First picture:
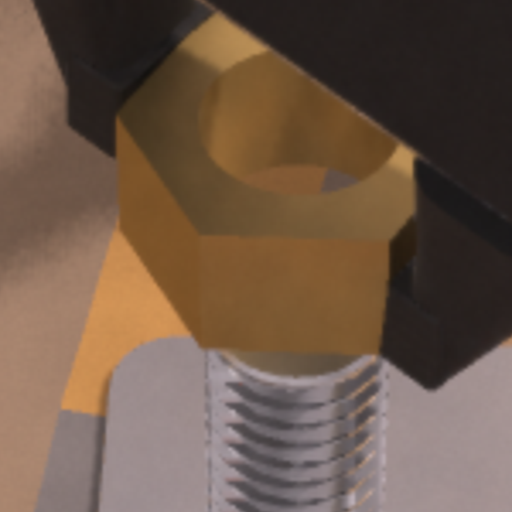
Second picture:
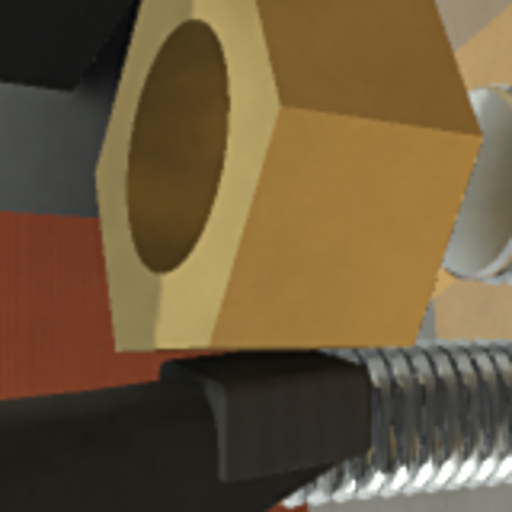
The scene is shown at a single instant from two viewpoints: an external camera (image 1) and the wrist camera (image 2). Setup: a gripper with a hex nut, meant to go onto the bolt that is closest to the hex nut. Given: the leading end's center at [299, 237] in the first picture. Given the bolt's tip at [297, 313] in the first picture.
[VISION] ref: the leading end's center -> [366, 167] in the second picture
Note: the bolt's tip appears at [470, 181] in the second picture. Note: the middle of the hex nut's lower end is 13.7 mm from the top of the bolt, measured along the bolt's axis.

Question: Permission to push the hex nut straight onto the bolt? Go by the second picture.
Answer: Yes. It's lined up and straight, so push it straight on.
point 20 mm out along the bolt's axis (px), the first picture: [299, 203]
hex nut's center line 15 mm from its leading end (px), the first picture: [300, 151]
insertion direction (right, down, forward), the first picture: [0.00, 0.61, 0.79]
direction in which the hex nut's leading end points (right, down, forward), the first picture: [0.00, 0.61, 0.79]
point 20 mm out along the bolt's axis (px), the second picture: [311, 162]
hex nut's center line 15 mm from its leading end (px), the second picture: [229, 151]
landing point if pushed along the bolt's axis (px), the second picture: [471, 180]
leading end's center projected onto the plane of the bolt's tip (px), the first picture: [297, 311]
